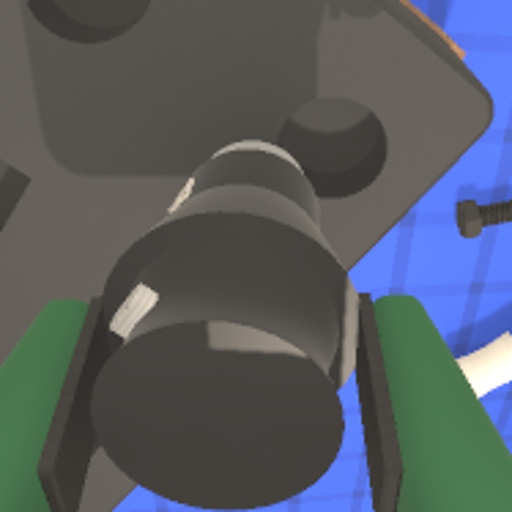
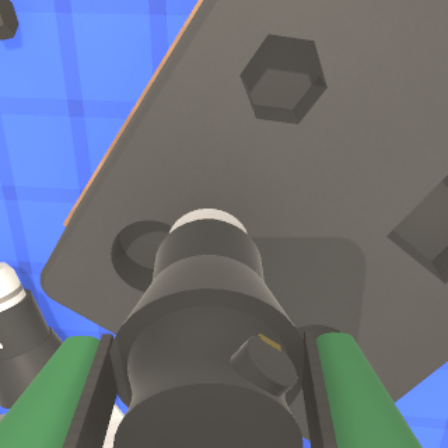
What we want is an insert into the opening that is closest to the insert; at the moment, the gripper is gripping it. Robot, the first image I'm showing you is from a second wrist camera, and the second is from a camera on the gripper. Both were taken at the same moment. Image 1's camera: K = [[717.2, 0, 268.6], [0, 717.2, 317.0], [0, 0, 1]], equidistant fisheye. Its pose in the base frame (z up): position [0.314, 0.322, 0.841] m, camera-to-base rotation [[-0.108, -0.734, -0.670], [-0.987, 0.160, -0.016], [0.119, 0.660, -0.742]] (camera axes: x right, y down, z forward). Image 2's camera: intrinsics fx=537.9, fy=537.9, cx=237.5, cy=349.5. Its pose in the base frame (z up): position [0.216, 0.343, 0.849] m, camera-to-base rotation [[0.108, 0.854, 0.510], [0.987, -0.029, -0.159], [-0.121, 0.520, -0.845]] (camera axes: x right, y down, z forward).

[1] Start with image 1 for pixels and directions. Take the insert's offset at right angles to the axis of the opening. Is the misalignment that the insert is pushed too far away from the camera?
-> Yes
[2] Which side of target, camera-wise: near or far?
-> Far.
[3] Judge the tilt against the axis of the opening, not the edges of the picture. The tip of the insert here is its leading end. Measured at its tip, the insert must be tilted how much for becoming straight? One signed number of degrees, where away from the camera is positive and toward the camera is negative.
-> -1.7°
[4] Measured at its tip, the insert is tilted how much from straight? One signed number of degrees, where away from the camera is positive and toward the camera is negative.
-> +1.7°
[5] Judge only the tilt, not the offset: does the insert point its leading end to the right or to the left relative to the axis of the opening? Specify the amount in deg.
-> Right, 1.5°
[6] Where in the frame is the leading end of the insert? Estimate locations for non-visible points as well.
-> [253, 185]
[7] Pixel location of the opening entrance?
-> [332, 149]
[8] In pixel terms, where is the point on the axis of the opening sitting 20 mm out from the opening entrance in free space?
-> [341, 204]
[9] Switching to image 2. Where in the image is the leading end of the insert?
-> [208, 241]
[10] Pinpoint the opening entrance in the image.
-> [152, 258]
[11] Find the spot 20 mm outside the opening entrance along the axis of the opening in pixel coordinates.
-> [140, 308]
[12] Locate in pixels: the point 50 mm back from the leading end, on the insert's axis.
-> [209, 414]
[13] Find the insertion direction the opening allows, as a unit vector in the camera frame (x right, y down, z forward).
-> [-0.02, -0.61, 0.79]
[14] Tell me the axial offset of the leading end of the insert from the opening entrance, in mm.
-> 2.7 mm
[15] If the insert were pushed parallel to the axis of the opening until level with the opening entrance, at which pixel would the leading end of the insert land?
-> [208, 235]
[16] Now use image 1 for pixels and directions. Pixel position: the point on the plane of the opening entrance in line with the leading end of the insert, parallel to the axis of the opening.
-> [254, 178]
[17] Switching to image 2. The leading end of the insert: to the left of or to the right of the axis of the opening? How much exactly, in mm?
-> Right, 11.3 mm
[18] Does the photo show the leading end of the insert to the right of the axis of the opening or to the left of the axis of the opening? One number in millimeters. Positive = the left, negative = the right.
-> -11.3
